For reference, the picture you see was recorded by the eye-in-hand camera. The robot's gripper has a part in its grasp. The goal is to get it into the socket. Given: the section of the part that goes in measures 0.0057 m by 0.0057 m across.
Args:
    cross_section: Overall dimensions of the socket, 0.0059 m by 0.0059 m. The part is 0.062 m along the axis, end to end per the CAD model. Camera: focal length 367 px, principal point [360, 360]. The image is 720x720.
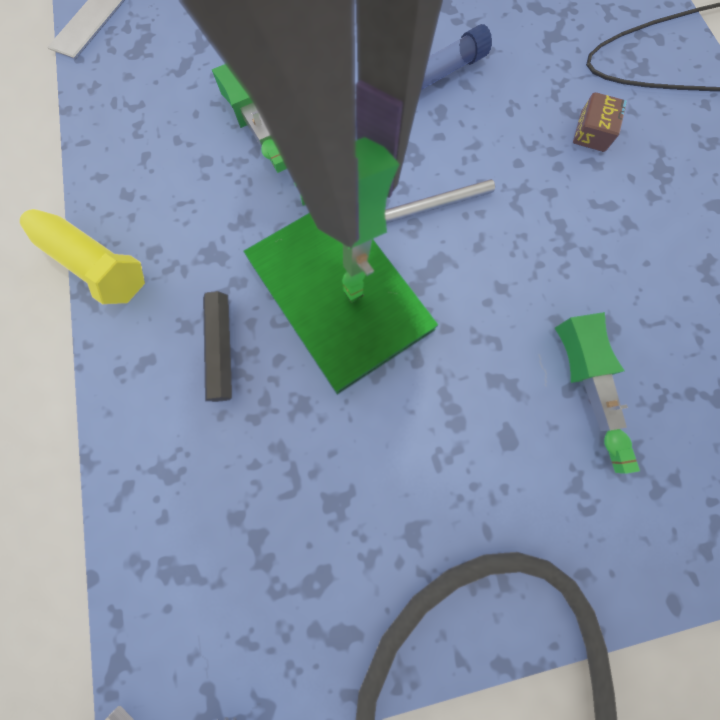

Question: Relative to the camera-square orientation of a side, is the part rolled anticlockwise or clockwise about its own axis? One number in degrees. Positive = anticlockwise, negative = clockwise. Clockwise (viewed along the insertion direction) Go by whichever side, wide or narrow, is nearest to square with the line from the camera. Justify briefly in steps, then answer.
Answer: Across its tip, its midline runs from [347, 295] to [358, 290]
Square to the camera, that would run from [346, 292] to [359, 293]
So it's rolled about 35° anticlockwise
Answer: 35

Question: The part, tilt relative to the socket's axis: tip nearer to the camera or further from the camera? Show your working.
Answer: Tip at [352, 292]
50 mm back along its center line: [360, 194]
If it were straight, that would be at [348, 218]
The difference has a component of 25.9 px further from the camera
At about 3.02 px/mm, that's 25.9 / 3.02 = 8.6 mm
Its top leans asin(8.6 / 50) = 10° that way, so its tip points nearer to the camera
Answer: Nearer

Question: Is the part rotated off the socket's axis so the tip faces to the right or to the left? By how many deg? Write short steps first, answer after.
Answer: Tip at [352, 292]
50 mm back along its center line: [360, 194]
If it were straight, that would be at [348, 218]
The difference has a component of 13.7 px to the right
At about 3.48 px/mm, that's 13.7 / 3.48 = 3.9 mm
Its top leans asin(3.9 / 50) = 4° that way, so its tip points to the left
Answer: Left, 4 degrees

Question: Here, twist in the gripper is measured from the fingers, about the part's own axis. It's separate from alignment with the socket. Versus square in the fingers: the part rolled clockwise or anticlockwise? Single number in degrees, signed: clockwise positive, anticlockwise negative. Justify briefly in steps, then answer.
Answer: Across its tip, its midline runs from [347, 295] to [358, 290]
Square in the fingers, that would run from [349, 297] to [356, 288]
So it's rolled about 25° clockwise
Answer: 25

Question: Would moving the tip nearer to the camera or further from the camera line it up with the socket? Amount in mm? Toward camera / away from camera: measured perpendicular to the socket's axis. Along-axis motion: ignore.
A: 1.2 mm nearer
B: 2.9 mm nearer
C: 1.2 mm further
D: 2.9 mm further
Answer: C

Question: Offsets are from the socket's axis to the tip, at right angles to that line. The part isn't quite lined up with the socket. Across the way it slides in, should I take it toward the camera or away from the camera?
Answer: away

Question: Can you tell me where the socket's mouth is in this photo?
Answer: [353, 293]

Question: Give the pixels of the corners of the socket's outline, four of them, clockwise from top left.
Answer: [344, 292], [355, 285], [363, 295], [351, 302]

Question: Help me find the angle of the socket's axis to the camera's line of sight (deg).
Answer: 24 degrees

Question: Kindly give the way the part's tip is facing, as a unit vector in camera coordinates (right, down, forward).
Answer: [-0.06, 0.41, 0.91]

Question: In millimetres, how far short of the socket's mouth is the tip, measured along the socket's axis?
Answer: 3.8 mm

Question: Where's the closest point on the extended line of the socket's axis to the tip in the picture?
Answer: [353, 290]

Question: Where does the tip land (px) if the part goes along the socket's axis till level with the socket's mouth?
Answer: [353, 296]
